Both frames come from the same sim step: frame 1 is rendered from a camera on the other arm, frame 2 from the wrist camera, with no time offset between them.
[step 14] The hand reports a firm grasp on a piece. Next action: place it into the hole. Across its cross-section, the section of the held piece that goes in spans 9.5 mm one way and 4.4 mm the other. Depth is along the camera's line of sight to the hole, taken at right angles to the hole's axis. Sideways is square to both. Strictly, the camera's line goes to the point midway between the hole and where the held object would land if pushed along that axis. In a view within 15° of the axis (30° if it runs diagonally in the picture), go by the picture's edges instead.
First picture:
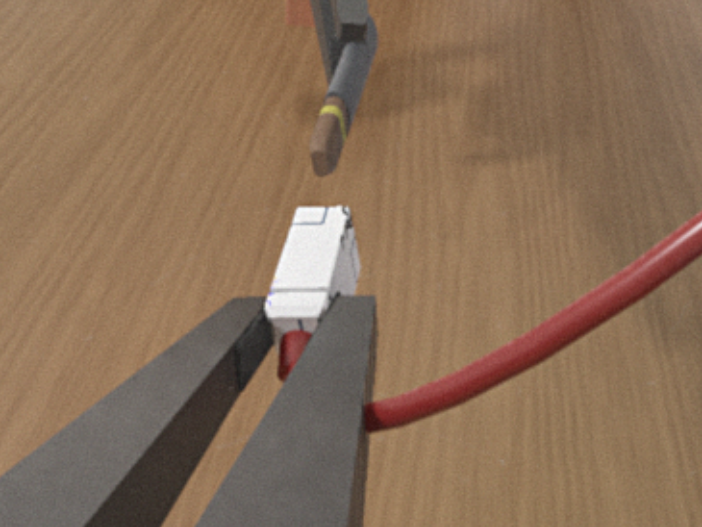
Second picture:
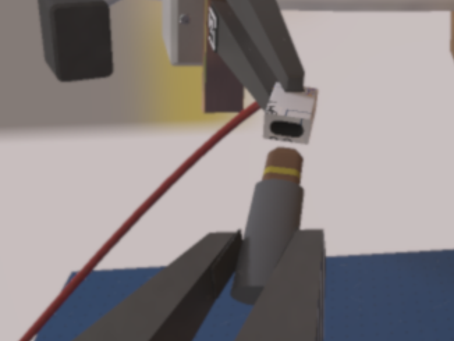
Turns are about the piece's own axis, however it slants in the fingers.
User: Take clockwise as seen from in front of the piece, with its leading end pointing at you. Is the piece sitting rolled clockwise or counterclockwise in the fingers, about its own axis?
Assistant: Counterclockwise
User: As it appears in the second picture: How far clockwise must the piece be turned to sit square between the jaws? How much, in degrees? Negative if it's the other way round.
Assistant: -14
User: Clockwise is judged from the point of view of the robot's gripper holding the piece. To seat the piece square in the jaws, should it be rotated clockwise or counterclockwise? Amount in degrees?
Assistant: 14° counterclockwise
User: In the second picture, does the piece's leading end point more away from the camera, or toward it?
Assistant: Away
